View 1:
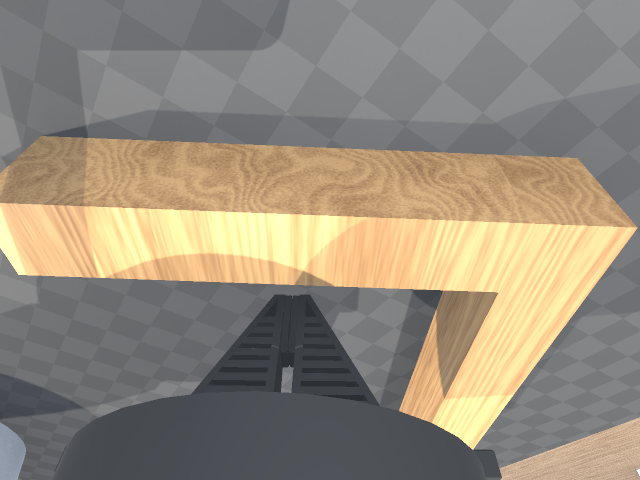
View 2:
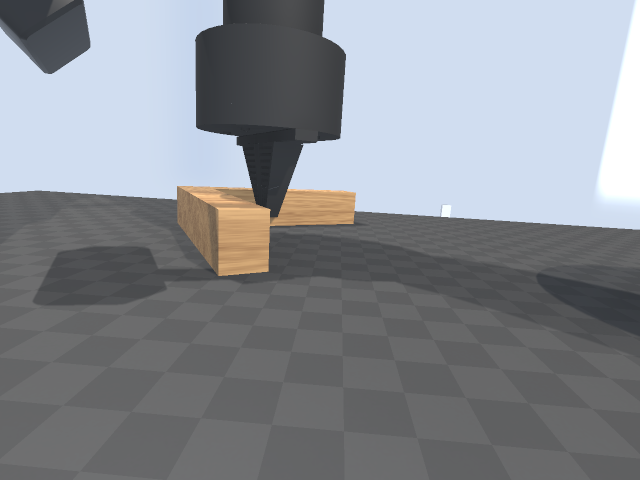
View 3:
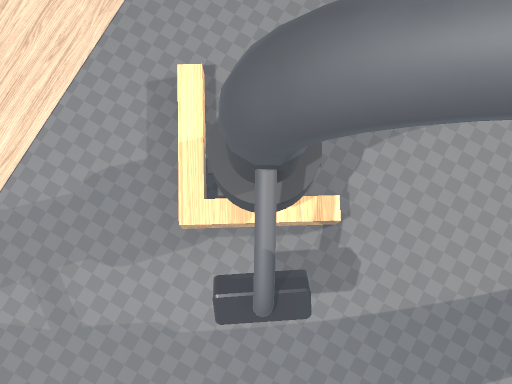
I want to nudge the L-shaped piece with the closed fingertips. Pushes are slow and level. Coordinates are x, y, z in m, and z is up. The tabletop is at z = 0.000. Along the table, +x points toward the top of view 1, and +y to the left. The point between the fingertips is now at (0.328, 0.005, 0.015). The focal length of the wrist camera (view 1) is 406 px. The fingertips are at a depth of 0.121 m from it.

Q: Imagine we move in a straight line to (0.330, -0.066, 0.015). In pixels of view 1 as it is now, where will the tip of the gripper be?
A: (534, 302)

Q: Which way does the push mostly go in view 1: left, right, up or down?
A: right

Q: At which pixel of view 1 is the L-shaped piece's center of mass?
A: (395, 303)

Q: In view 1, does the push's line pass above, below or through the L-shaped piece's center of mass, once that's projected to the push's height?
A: Through it

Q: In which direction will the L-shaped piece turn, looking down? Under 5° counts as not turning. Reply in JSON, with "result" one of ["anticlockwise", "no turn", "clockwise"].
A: {"result": "no turn"}

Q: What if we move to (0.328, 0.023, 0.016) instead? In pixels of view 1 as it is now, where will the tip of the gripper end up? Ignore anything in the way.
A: (232, 305)

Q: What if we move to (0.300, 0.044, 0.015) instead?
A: (185, 353)

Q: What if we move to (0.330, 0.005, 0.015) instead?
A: (292, 298)
